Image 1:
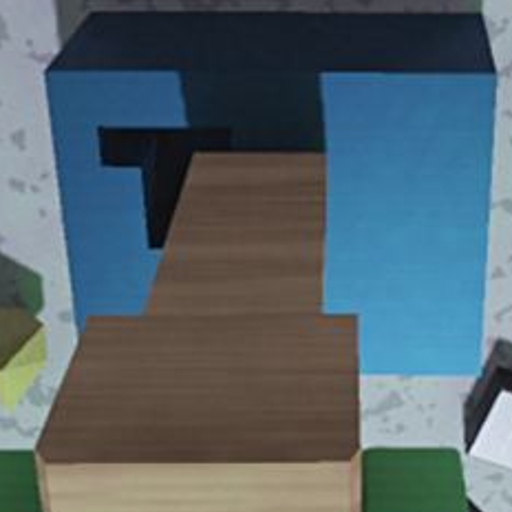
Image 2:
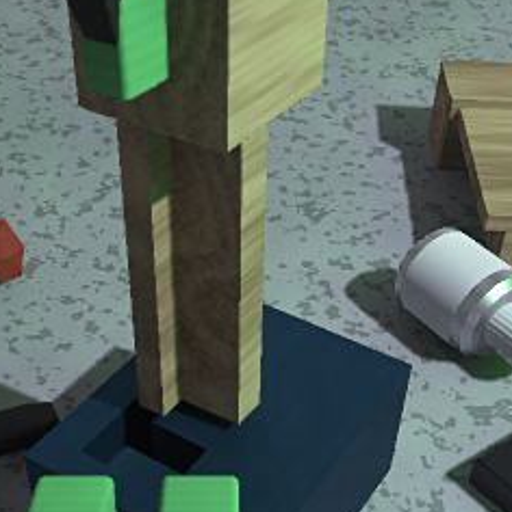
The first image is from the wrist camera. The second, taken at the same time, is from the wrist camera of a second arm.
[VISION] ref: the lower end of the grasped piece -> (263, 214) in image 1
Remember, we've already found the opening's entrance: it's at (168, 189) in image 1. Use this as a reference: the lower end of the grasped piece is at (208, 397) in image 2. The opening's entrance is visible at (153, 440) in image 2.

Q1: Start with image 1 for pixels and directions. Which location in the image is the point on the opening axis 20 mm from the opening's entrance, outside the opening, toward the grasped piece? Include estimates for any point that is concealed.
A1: (146, 246)
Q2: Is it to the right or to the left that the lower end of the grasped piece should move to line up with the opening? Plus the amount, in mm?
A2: Left, 15 mm
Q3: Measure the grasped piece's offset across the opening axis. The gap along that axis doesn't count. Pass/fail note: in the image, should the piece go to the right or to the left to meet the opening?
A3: To the left
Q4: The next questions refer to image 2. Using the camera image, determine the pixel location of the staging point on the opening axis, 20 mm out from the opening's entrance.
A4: (149, 364)
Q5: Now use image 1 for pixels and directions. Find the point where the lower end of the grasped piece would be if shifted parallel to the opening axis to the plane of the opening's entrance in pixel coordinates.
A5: (264, 209)
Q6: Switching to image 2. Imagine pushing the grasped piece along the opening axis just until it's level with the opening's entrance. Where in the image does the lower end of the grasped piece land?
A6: (208, 404)
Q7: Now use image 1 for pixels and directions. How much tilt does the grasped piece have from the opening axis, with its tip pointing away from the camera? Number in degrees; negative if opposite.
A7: 3
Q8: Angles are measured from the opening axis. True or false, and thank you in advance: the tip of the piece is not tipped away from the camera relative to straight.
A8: False
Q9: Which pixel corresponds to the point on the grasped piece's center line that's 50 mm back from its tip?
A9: (238, 371)
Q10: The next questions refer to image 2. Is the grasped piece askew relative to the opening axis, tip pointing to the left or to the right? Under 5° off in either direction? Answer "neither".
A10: neither
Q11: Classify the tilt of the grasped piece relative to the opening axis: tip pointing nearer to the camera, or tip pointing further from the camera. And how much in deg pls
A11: Nearer, 3°
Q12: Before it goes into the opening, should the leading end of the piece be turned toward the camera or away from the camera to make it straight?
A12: away
